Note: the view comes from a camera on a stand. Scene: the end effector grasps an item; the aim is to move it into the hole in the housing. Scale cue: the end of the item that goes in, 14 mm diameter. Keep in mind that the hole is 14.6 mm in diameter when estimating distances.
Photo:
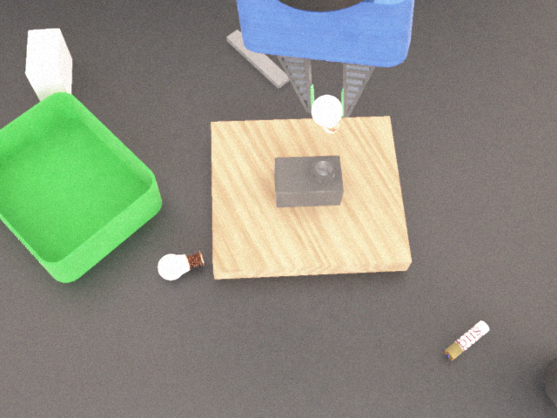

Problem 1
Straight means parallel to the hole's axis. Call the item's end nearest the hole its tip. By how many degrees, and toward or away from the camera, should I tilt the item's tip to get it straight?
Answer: 12 degrees, toward the camera.

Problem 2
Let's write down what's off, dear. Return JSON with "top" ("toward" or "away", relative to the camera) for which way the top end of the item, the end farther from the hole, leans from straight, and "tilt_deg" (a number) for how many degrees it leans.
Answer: {"top": "toward", "tilt_deg": 12}

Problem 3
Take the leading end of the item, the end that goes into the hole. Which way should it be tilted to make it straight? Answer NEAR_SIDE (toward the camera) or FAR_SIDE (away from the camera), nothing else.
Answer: NEAR_SIDE

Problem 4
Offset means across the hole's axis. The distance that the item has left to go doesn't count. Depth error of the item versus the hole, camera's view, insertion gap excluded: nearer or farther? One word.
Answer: nearer

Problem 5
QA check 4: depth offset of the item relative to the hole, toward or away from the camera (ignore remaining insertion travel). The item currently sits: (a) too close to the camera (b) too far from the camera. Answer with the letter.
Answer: a

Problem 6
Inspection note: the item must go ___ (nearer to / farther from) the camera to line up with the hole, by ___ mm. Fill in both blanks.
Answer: Farther from, 1.6 mm

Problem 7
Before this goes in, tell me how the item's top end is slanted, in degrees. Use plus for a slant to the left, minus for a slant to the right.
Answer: +10°
